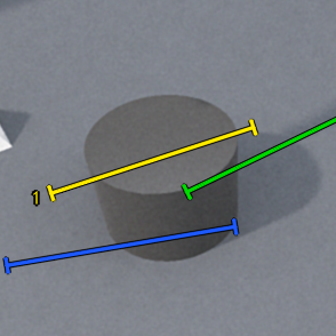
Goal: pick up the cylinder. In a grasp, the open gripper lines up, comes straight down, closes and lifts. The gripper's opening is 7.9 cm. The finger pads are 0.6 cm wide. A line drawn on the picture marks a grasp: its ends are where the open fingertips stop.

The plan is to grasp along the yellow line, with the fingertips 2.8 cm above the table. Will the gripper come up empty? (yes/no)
no
